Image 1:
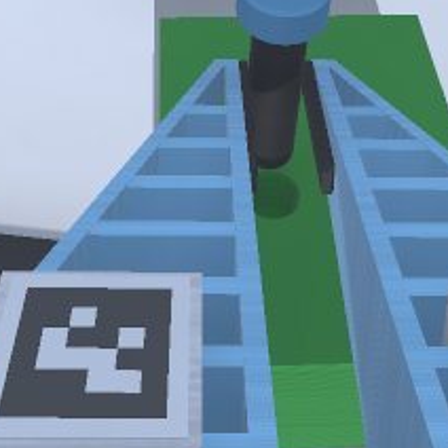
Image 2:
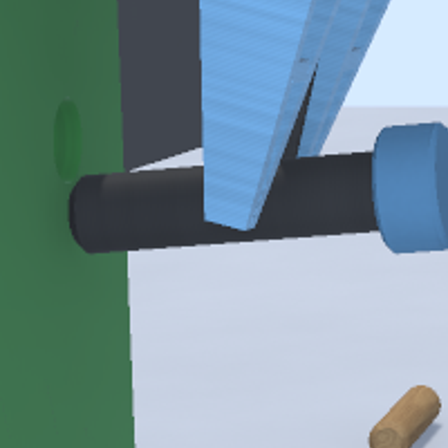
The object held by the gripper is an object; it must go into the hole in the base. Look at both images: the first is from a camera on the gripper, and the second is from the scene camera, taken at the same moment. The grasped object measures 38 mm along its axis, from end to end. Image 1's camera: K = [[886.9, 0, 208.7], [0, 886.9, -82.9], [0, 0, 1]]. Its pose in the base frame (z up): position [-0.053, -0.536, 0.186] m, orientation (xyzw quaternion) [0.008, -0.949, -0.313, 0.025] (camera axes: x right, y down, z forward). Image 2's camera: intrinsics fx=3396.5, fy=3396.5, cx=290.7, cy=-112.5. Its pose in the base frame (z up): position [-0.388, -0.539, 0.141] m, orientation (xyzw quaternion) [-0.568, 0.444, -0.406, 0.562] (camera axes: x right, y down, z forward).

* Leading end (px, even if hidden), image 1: x=267, y=151
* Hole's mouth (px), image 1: x=272, y=194
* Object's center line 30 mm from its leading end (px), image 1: x=280, y=22
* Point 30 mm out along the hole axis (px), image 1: x=286, y=53
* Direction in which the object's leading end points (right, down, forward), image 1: [-0.02, 0.76, 0.65]
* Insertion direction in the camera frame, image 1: [-0.02, 0.80, 0.59]
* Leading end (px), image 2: x=77, y=215
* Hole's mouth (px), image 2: x=67, y=140
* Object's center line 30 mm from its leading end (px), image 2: x=366, y=192
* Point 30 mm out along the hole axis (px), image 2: x=357, y=138
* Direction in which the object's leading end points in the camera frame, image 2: [-0.96, 0.10, 0.26]
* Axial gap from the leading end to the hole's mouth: 0.8 mm
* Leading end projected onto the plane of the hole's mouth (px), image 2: x=70, y=215
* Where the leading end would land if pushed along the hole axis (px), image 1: x=267, y=154
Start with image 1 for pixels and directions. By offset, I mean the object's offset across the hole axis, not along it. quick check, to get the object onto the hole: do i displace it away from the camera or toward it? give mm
toward the camera, 7.4 mm
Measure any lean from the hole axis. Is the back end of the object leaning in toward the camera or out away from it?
toward
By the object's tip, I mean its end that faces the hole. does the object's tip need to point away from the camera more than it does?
no
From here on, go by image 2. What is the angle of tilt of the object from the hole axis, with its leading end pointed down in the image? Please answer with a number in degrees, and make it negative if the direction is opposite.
4
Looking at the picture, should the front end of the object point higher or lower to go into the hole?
higher
